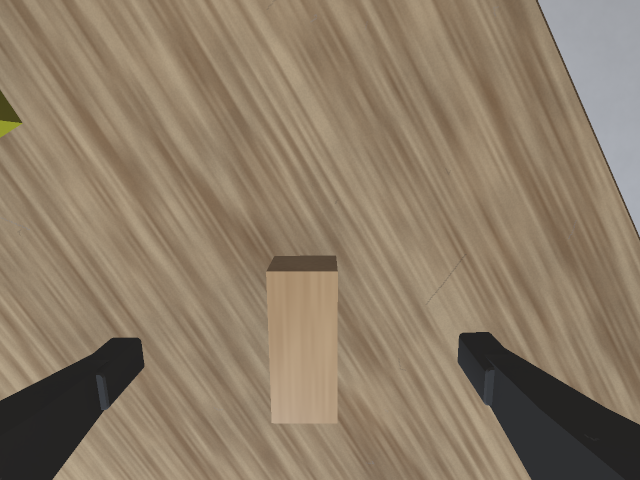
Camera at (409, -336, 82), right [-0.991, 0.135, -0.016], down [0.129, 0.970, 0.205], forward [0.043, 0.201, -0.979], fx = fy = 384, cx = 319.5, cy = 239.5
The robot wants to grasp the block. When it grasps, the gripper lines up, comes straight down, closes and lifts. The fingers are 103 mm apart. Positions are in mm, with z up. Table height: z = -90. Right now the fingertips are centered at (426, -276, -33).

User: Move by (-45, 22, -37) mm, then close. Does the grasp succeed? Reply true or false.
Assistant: false

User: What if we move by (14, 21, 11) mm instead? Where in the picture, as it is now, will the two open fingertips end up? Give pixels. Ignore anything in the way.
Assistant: (98, 437) and (428, 434)

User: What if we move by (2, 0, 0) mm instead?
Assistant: (138, 354) and (451, 350)

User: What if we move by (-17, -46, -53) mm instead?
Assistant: (213, 194) and (449, 189)

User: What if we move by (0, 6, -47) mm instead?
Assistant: (194, 313) and (423, 309)

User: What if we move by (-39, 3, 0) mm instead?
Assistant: (261, 347) and (579, 343)

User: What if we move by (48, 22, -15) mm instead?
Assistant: (52, 399) and (319, 396)

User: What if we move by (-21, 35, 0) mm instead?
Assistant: (226, 438) and (527, 435)
